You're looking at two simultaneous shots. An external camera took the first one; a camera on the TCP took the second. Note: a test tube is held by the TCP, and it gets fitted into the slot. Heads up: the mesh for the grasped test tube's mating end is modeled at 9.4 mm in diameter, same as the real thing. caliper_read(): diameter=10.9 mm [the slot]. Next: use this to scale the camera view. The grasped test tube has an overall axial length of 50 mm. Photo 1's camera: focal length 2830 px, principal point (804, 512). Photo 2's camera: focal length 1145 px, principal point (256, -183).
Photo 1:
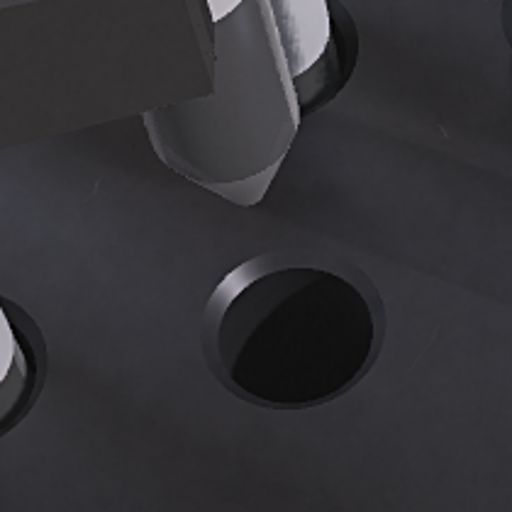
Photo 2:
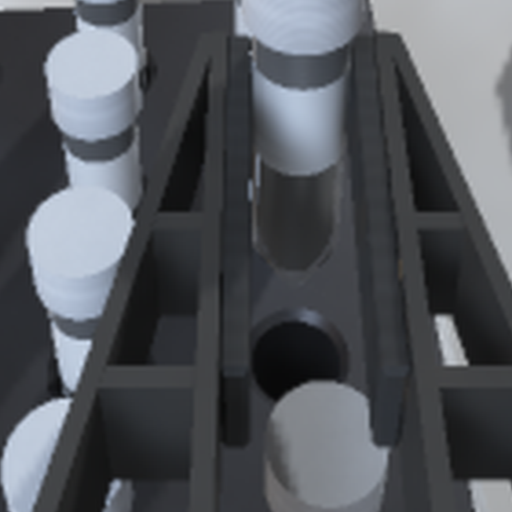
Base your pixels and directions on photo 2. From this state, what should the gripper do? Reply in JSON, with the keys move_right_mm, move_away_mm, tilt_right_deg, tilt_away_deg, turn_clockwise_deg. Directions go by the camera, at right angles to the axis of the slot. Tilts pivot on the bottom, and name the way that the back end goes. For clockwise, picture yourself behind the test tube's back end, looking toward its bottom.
{"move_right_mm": 0.6, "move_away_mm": 0.4, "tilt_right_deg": 0, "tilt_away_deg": 0, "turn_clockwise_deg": 0}
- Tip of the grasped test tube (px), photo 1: (246, 190)
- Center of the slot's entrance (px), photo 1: (293, 327)
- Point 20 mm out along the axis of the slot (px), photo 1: (245, 176)
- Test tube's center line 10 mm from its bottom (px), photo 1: (219, 104)
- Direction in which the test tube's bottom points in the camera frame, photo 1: [-0.01, 0.42, 0.91]
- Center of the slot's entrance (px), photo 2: (296, 357)
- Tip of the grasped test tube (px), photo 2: (293, 277)
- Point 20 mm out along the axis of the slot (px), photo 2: (299, 261)
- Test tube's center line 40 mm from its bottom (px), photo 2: (302, 27)
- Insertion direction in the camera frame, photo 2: [0.00, 0.81, 0.58]
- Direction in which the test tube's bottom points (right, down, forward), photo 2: [0.00, 0.81, 0.58]
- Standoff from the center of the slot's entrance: 17.3 mm
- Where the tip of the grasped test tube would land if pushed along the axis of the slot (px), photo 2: (290, 360)
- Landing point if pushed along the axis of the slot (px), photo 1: (288, 319)
